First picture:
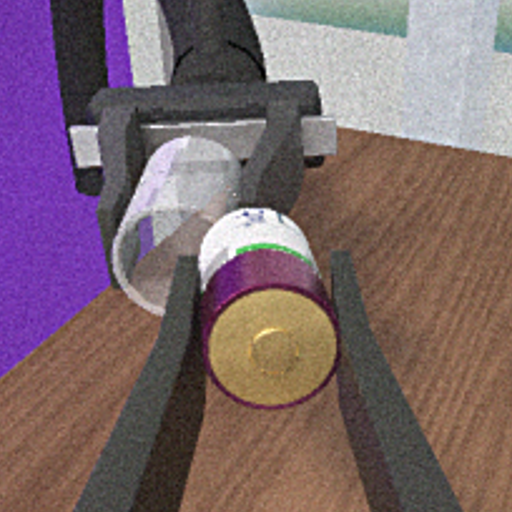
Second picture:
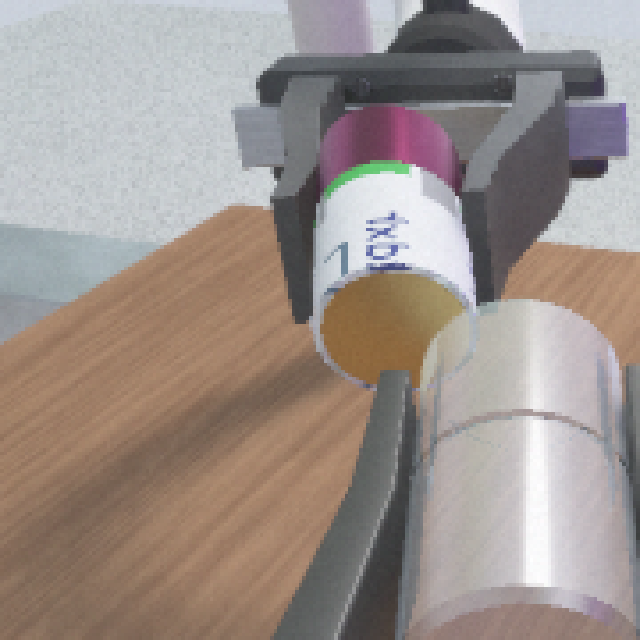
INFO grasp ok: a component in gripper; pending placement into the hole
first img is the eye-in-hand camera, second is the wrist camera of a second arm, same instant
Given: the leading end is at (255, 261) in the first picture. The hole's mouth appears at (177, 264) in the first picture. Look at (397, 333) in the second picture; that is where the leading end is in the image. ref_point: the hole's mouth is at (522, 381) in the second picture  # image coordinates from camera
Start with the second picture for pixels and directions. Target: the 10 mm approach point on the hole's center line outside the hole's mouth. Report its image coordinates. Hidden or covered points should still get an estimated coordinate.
(522, 345)
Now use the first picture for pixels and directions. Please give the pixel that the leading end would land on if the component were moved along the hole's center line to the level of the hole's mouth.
(256, 246)
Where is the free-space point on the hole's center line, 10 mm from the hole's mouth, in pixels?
(173, 280)
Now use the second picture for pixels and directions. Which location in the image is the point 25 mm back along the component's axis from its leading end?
(393, 244)
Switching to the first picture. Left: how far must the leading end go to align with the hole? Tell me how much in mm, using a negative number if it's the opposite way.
18.2
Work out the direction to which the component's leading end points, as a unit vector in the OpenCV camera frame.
[-0.21, -0.44, 0.87]
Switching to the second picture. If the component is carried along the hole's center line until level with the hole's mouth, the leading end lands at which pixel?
(392, 367)
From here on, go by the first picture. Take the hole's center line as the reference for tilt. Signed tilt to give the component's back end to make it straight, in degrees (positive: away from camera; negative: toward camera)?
+5°
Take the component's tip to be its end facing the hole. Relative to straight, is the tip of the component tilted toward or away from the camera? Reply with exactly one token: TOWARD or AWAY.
AWAY
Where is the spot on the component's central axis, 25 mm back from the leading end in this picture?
(263, 299)
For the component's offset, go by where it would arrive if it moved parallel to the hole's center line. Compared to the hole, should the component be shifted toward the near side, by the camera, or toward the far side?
Toward the far side, 8.2 mm.
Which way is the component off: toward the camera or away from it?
Toward the camera, 8.2 mm.
